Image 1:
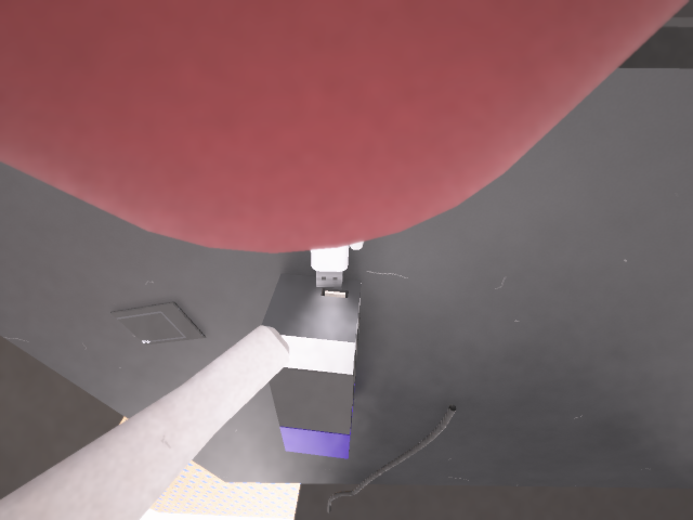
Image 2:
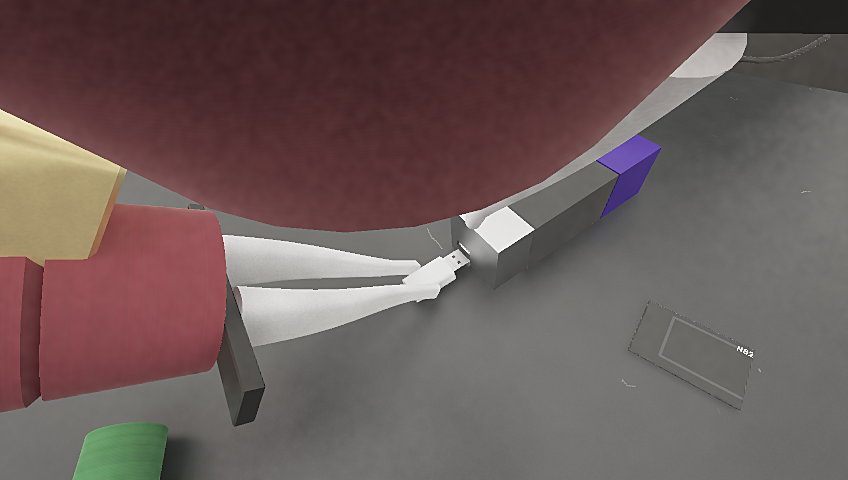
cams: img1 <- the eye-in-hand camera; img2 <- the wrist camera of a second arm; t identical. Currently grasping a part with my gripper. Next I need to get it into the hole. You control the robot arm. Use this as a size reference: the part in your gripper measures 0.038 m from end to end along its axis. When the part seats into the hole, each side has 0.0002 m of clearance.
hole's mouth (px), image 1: [334, 293]
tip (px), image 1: [329, 284]
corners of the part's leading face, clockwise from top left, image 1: [316, 280], [342, 281], [342, 287], [316, 287]
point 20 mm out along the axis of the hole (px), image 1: [334, 260]
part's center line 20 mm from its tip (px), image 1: [329, 250]
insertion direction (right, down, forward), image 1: [-0.02, 0.76, 0.65]
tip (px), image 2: [464, 257]
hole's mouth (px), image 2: [463, 248]
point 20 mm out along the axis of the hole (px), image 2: [435, 265]
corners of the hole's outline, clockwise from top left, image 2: [456, 239], [469, 252], [469, 257], [456, 244]
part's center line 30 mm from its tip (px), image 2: [421, 283]
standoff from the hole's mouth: 1.7 mm
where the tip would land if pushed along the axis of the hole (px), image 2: [466, 255]
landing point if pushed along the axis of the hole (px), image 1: [329, 286]
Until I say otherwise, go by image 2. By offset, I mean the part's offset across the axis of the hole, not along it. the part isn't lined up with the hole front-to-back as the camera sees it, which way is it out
back, away from the camera
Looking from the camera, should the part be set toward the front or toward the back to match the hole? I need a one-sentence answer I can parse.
It should be set toward the front.
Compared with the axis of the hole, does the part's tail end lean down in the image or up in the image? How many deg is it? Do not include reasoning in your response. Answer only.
0°
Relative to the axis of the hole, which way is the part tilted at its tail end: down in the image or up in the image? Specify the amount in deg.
0°
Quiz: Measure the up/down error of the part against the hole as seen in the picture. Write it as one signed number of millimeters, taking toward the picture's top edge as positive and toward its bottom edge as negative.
-4.6 mm
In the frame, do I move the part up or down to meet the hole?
up
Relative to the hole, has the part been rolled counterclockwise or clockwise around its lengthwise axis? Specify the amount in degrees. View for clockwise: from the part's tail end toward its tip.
counterclockwise, 7°
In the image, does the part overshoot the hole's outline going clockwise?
No.
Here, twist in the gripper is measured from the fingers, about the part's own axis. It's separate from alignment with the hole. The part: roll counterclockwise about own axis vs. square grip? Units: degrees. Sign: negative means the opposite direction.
0
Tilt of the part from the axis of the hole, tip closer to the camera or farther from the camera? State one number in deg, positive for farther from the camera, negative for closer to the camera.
-2
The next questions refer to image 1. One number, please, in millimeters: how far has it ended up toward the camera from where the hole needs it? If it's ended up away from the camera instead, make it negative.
-4.2 mm
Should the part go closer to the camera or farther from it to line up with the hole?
Closer
